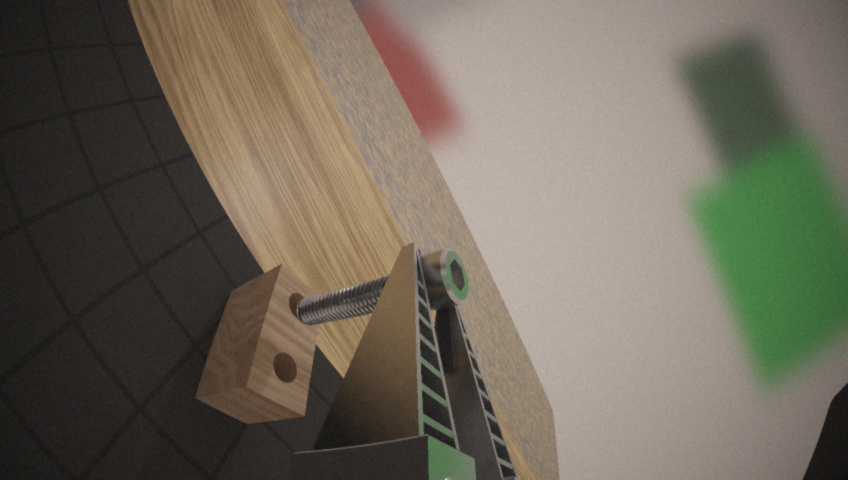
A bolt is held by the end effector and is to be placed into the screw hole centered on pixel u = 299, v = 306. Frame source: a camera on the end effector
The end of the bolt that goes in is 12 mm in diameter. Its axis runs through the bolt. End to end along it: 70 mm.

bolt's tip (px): (306, 312)
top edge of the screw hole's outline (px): (293, 293)
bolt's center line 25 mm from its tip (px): (349, 302)
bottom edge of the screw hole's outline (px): (304, 319)
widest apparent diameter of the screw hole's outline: 28 px
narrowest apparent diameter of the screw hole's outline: 18 px
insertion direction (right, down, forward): [-0.87, 0.39, 0.30]
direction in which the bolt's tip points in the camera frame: [-0.86, 0.27, 0.42]
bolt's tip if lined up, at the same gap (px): (320, 297)
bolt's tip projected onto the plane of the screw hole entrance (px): (284, 321)
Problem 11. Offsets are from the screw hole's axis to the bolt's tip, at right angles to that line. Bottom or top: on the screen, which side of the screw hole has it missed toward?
bottom
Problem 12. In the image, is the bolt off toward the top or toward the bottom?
Bottom
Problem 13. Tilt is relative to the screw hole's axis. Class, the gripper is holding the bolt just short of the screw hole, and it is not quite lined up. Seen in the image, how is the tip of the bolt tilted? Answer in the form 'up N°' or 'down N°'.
up 6°
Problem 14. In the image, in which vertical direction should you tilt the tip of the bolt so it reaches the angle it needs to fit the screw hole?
Down
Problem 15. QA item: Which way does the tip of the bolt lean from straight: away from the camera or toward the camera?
The tip leans 7° away from the camera.
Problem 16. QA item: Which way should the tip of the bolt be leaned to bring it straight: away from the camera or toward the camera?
The tip should be leaned 7° toward the camera.
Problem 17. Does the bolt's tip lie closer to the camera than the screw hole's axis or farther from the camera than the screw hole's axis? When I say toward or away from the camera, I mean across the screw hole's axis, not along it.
closer
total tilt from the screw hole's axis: 9 deg
